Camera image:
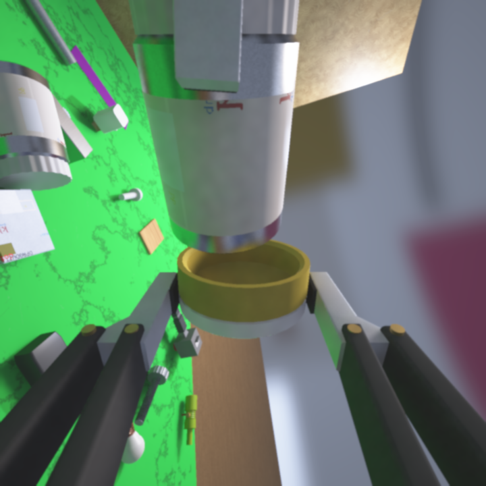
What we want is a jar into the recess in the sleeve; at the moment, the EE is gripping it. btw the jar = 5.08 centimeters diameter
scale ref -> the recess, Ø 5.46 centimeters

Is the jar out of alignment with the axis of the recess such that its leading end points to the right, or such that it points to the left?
Right
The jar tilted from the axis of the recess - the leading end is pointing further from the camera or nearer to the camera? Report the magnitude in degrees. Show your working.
If it were straight, the jar would be seen about 76° from end-on
It's seen about 57° from end-on
Its tail end leans 76 - 57 = 19° nearer to the camera, so its leading end points further from the camera
So: 19° further
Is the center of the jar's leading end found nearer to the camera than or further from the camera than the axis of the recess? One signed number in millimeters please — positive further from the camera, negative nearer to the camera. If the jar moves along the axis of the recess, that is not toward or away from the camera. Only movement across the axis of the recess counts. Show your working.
Leading end at (226, 221), recess at (243, 256)
Gap along the axis ≈ 16.9 mm
Pushed straight in, it lands at (226, 255)
Its miss has a component of 0.9 px further from the camera
Scale that way ≈ 0.76 px/mm
Offset = 0.9 / 0.76 = 1.2 mm
So: +1.2
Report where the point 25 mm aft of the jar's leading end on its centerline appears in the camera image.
(223, 171)
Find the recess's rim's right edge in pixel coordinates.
(298, 256)
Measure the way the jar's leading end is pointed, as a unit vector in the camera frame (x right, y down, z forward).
[0.00, 0.79, 0.62]
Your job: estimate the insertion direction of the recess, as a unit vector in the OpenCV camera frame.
[-0.02, 0.95, 0.32]
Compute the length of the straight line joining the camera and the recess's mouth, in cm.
12.9 cm
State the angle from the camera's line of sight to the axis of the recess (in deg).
68
